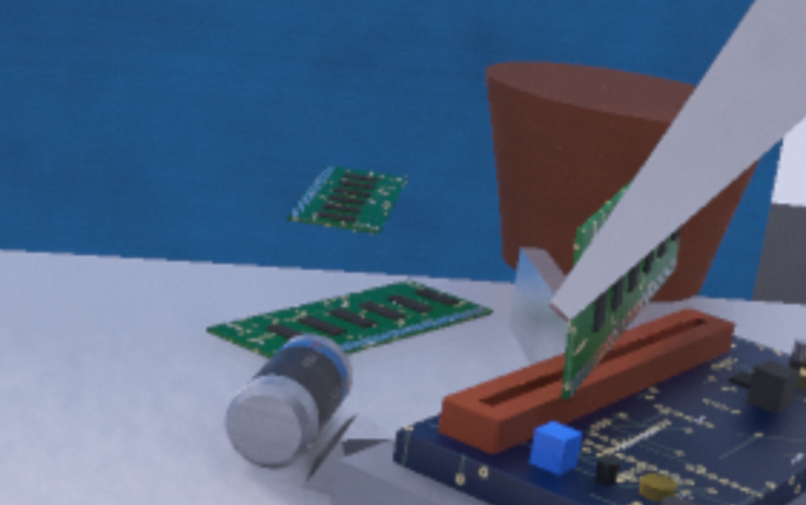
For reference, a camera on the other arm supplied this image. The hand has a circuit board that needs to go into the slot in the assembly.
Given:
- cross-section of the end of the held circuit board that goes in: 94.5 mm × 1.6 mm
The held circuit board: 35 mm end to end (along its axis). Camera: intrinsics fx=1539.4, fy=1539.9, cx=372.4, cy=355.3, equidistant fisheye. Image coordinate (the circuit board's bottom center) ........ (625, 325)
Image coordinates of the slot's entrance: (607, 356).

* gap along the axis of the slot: 4.7 mm

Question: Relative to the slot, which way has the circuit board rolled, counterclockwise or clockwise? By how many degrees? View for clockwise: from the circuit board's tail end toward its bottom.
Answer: 15° counterclockwise

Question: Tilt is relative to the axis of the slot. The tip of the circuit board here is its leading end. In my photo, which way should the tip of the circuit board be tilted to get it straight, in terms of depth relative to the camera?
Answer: Toward the camera

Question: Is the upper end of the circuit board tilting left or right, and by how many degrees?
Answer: Left, 4 degrees

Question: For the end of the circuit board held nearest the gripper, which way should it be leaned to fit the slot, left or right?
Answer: right
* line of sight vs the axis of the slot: 72°

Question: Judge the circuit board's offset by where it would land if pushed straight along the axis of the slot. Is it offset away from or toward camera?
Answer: Away

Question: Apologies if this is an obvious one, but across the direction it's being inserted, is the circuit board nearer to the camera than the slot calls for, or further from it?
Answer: further
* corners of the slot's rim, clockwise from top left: (479, 399), (695, 317), (708, 321), (494, 405)
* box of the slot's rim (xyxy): [479, 317, 708, 405]
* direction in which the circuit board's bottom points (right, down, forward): [-0.04, 0.93, 0.38]
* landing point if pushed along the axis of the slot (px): (621, 345)
